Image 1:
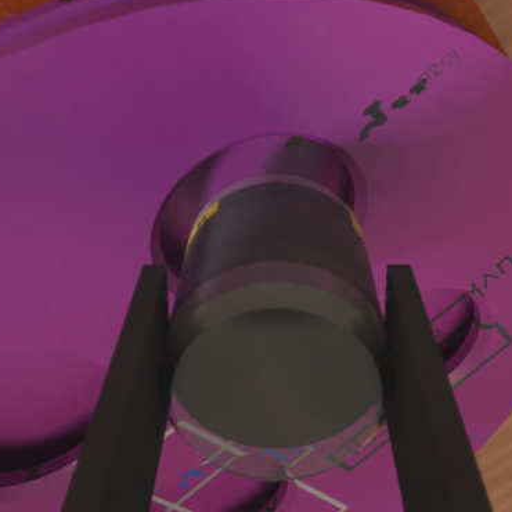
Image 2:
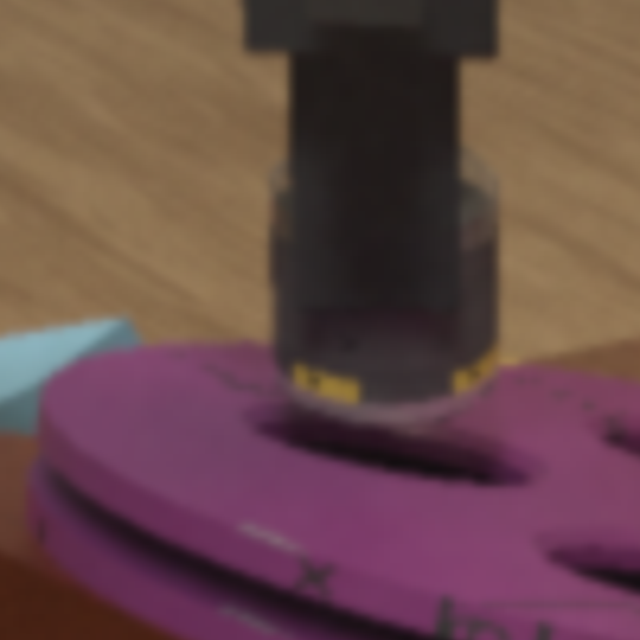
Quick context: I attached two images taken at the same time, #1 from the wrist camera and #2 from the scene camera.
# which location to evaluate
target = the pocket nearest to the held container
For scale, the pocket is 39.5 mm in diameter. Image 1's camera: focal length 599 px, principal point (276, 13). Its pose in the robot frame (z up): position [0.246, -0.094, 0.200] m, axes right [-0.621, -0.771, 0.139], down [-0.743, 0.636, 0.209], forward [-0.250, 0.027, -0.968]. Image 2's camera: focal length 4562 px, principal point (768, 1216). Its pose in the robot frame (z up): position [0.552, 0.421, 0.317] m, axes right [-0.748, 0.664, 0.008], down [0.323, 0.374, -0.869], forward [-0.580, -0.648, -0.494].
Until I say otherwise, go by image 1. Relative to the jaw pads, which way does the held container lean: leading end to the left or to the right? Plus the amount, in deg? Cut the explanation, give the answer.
0°

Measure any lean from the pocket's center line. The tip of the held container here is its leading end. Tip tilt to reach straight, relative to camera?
15° toward the camera.

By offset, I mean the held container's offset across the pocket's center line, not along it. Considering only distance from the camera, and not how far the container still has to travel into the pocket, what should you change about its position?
Move it farther from the camera

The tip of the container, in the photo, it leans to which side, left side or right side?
right

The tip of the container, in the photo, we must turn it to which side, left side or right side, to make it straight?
left
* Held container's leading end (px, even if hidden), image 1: (276, 247)
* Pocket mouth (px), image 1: (264, 227)
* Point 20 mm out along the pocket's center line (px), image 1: (298, 313)
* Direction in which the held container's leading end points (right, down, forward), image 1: [0.00, -0.24, 0.97]
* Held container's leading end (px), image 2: (386, 382)
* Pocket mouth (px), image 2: (396, 443)
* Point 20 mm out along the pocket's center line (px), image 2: (421, 300)
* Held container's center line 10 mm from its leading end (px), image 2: (385, 316)
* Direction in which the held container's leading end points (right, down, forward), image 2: [-0.04, 0.79, 0.61]
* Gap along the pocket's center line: 8.0 mm
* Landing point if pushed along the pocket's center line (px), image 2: (376, 439)
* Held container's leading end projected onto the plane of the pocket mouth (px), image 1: (264, 216)
